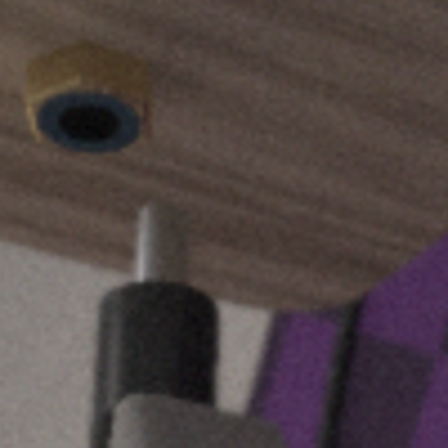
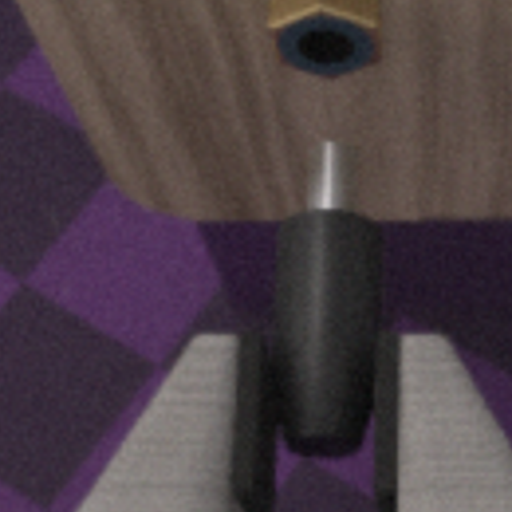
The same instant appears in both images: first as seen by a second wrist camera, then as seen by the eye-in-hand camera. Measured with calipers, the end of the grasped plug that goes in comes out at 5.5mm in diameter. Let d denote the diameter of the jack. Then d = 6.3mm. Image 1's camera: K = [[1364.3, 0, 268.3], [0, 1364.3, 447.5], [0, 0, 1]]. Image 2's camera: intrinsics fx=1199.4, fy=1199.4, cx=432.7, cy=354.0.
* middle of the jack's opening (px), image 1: (89, 123)
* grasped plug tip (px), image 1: (164, 211)
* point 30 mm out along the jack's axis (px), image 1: (72, 402)
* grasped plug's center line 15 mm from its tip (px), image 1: (157, 348)
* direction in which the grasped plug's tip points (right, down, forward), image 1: [0.01, -0.92, 0.39]
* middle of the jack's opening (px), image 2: (326, 46)
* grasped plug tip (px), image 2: (334, 148)
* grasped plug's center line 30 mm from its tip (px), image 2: (325, 398)
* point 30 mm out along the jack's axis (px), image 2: (315, 298)
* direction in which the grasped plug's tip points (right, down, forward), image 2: [0.00, -0.92, 0.39]
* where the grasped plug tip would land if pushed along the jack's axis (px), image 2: (336, 90)
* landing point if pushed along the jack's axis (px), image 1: (166, 145)
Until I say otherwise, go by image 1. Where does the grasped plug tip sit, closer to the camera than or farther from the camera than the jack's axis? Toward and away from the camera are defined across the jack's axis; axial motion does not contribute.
farther
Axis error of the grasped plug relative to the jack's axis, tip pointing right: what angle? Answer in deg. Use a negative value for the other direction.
1
